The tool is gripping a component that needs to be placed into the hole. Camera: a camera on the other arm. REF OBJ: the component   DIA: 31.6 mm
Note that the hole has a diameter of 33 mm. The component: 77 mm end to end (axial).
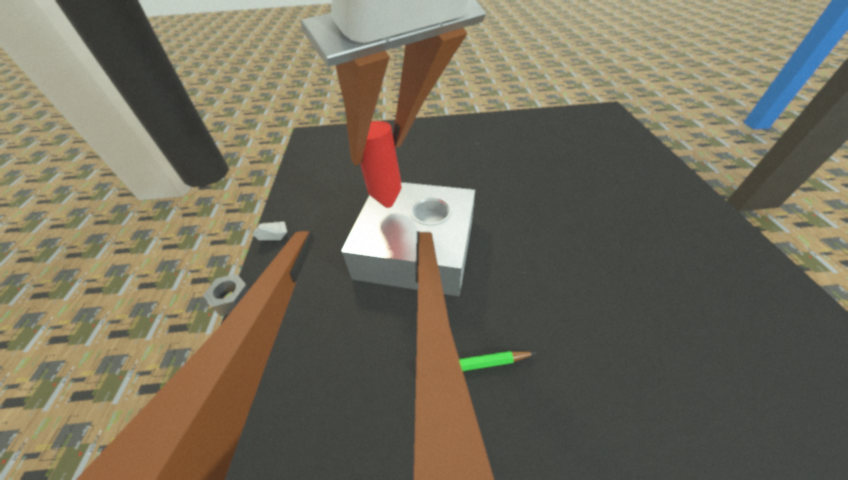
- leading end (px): (388, 205)
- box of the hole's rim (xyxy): [414, 198, 447, 221]
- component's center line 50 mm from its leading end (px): (378, 159)
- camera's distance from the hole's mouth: 32.1 cm
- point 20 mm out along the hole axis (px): (430, 193)
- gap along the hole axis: 7.6 mm
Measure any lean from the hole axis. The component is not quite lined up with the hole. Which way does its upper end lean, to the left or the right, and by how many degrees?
To the left, 3.2°
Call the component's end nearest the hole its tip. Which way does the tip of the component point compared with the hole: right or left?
Right
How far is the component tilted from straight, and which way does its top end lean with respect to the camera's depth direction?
3.7 degrees, top end away from the camera
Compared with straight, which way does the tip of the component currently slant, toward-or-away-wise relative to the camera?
Toward the camera
